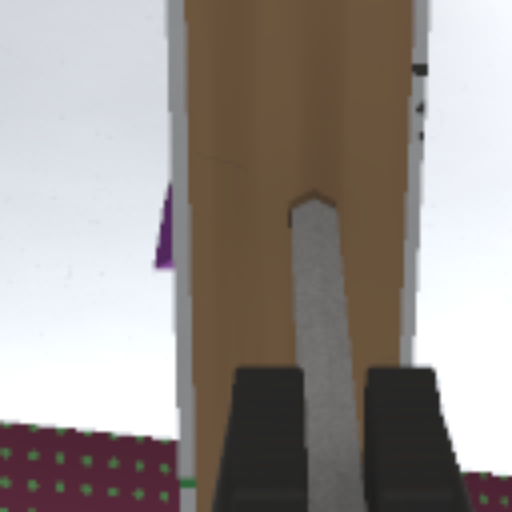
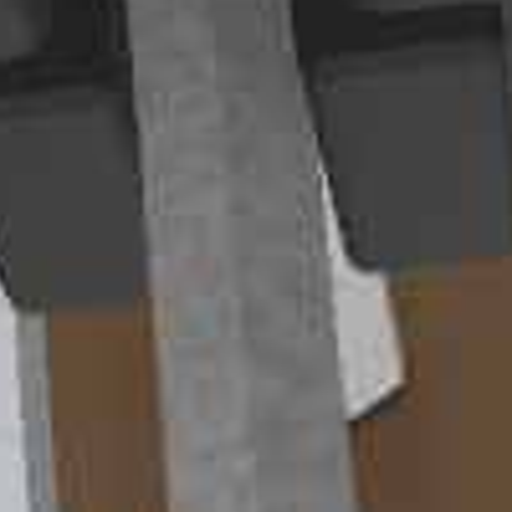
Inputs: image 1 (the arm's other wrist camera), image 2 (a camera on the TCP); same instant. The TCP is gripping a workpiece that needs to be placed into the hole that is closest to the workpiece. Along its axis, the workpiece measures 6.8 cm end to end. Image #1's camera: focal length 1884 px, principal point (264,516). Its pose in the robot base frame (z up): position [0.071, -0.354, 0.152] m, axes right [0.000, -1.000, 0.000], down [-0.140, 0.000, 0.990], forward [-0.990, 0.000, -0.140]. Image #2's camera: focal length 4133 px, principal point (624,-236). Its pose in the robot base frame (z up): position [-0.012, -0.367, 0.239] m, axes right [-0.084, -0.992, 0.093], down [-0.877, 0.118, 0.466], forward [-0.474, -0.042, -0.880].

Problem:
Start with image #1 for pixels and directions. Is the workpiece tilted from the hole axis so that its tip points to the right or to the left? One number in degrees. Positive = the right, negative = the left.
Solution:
0

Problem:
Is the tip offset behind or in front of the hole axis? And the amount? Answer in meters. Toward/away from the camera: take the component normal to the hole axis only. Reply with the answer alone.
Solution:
0.0000 m

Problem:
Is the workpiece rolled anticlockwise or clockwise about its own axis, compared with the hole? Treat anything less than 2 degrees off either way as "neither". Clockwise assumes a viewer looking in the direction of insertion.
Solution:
neither
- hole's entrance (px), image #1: (312,214)
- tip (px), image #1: (313,221)
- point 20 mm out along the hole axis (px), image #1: (317,295)
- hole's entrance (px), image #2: (347,371)
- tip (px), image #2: (346,360)
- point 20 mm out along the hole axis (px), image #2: (312,243)
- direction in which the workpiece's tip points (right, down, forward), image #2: [0.00, 0.38, 0.92]
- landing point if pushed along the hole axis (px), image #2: (348,370)
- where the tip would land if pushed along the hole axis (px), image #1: (313,214)
